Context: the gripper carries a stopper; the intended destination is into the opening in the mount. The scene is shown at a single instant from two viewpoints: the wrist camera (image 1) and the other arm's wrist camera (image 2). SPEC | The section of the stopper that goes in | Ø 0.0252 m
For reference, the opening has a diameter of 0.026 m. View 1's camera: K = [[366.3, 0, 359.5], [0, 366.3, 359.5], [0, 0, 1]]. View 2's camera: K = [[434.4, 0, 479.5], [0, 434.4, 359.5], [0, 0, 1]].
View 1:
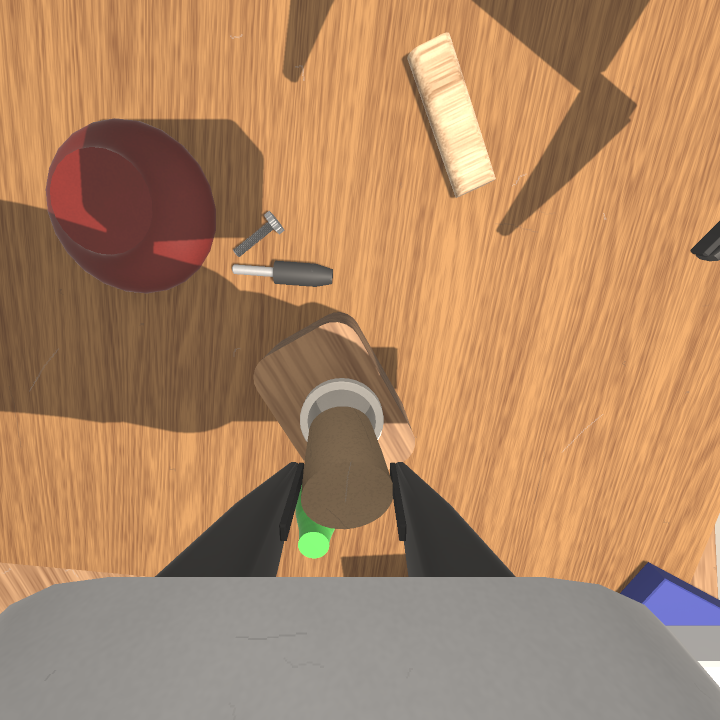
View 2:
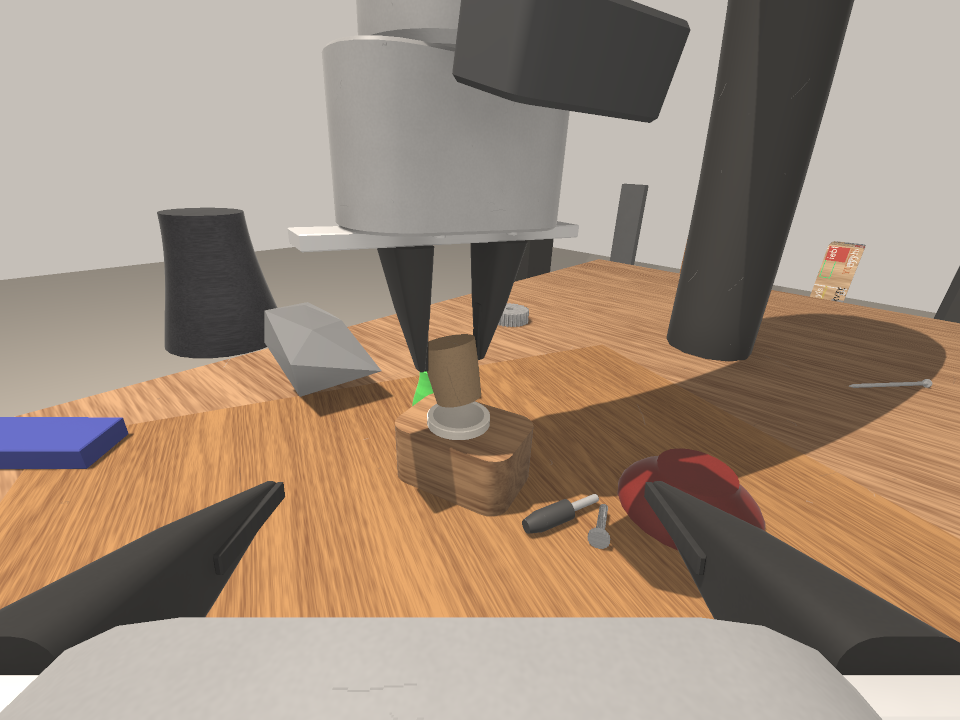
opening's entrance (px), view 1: (341, 421)
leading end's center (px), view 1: (340, 432)
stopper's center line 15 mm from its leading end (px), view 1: (344, 462)
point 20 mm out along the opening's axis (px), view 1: (339, 446)
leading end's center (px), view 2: (459, 397)
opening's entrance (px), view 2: (458, 414)
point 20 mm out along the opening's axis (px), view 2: (459, 379)
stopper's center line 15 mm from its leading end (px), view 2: (453, 369)
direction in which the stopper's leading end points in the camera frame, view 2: [0.18, 0.94, 0.28]
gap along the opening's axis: 9.4 mm
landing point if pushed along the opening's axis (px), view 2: (458, 414)
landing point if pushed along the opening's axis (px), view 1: (341, 421)
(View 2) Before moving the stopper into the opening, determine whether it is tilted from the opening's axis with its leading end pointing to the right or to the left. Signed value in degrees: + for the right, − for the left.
12
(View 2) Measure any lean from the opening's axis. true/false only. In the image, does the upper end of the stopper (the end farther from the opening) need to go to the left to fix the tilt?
false
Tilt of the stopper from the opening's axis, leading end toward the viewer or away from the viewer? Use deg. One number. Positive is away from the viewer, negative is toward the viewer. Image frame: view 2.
-8
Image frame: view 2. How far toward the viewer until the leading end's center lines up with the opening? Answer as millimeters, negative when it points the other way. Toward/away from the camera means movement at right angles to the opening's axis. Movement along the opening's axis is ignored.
0.0
